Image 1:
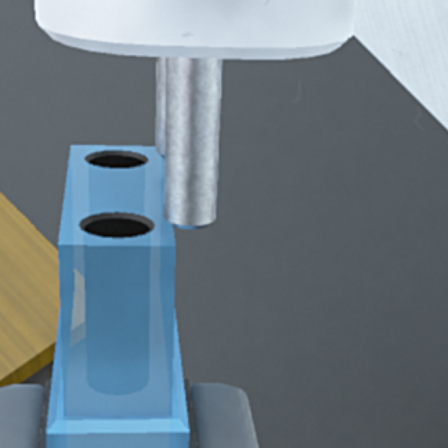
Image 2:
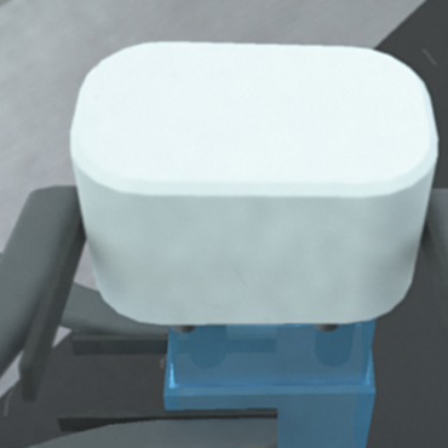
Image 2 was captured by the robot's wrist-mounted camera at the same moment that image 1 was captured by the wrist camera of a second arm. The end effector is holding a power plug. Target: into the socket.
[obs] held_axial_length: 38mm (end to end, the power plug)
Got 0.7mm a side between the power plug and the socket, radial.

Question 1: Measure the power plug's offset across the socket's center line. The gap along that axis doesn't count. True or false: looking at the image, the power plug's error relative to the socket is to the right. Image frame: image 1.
True
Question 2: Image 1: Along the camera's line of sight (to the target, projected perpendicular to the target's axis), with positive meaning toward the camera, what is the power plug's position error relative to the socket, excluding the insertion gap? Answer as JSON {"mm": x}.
{"mm": 2.1}
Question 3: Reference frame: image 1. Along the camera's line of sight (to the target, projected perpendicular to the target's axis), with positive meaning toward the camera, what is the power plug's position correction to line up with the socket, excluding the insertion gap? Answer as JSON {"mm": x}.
{"mm": -2.1}
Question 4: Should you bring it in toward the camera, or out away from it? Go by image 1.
Out away from it
